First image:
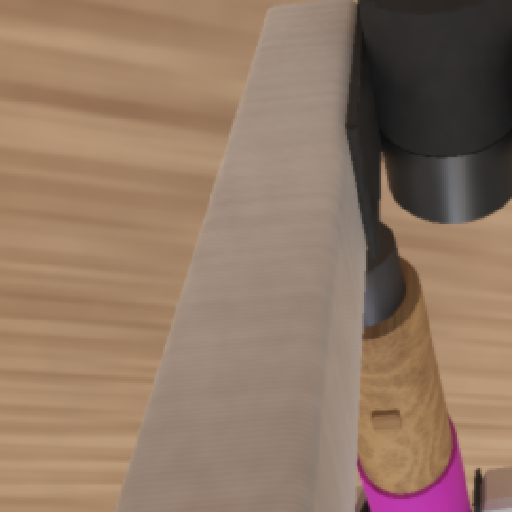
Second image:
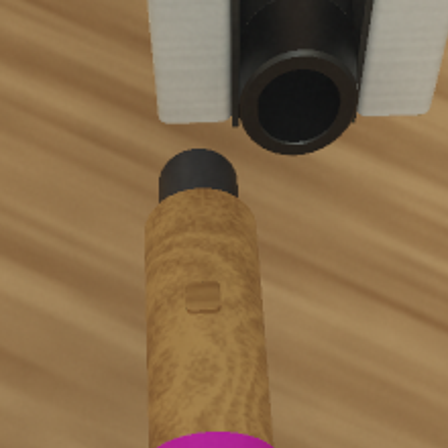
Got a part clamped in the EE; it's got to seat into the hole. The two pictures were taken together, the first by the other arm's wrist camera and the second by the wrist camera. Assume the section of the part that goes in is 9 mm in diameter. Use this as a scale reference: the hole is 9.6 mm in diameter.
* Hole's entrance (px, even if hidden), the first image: [454, 176]
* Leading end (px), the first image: [355, 245]
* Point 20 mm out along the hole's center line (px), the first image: [467, 304]
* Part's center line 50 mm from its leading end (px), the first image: [419, 498]
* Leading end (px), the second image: [197, 180]
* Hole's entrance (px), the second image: [298, 108]
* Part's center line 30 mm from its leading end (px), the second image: [209, 406]
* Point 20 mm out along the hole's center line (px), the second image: [304, 249]
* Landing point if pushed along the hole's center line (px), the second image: [198, 117]
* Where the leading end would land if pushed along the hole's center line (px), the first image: [342, 182]
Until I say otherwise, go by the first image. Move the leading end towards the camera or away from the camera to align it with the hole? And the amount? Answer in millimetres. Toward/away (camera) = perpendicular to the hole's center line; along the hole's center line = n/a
Towards, 1.8 mm
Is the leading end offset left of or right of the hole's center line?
Left
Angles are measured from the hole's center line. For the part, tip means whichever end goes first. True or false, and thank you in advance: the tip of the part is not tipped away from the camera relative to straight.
False
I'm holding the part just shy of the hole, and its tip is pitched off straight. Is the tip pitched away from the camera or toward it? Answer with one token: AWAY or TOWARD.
AWAY
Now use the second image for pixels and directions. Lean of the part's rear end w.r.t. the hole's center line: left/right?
Right
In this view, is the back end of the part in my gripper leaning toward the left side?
No
